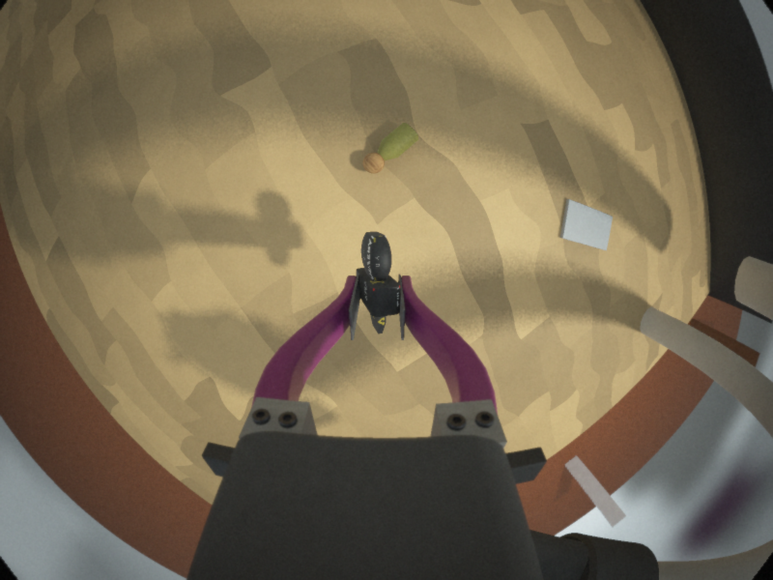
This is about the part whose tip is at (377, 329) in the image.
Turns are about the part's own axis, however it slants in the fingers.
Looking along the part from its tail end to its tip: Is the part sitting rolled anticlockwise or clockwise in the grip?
Anticlockwise
